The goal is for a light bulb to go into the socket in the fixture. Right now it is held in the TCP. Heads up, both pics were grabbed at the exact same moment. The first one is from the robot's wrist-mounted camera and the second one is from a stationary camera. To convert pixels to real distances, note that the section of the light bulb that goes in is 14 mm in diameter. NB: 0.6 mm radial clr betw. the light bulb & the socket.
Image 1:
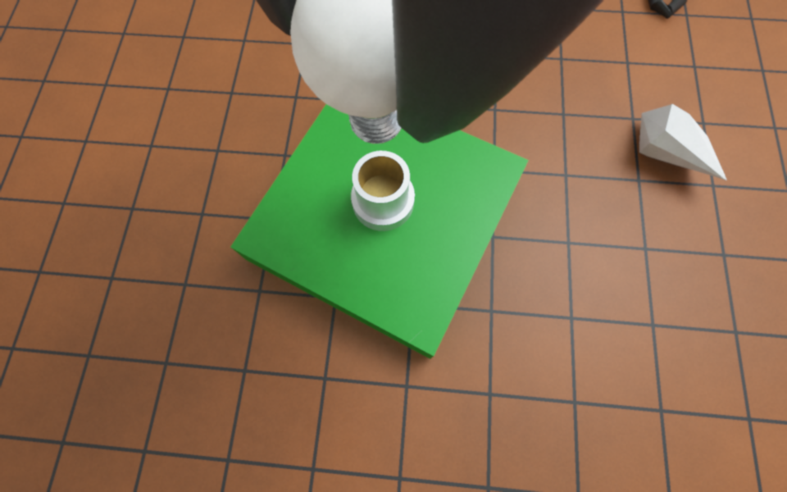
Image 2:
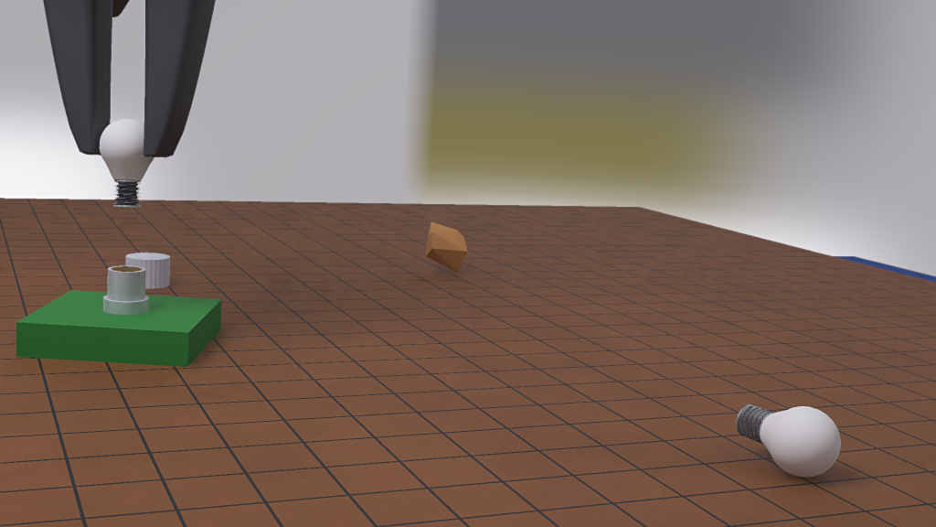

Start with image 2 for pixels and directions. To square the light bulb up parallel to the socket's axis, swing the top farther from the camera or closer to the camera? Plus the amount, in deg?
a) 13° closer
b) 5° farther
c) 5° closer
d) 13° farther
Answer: c

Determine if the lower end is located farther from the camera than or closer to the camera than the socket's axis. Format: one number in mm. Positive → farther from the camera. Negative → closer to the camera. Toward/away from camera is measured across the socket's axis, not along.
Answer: 0

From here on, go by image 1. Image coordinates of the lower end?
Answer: (377, 120)

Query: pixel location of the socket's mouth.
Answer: (380, 176)

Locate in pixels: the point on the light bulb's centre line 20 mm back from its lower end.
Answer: (370, 74)

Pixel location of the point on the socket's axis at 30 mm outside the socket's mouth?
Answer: (376, 124)

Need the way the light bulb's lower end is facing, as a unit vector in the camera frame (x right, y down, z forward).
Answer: [0.04, 0.23, 0.97]

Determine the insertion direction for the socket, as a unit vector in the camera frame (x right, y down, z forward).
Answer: [0.02, 0.32, 0.95]

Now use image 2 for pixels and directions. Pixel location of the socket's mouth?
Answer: (126, 269)

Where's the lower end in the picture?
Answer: (127, 207)

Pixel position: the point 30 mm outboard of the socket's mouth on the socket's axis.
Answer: (127, 211)

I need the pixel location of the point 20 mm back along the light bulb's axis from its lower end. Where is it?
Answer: (127, 167)

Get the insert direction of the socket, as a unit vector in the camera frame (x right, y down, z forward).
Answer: [-0.06, 0.98, 0.16]

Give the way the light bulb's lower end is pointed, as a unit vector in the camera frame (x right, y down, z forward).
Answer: [-0.04, 1.00, 0.07]

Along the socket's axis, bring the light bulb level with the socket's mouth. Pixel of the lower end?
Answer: (126, 269)

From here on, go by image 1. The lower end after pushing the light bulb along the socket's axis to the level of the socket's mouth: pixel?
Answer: (381, 176)
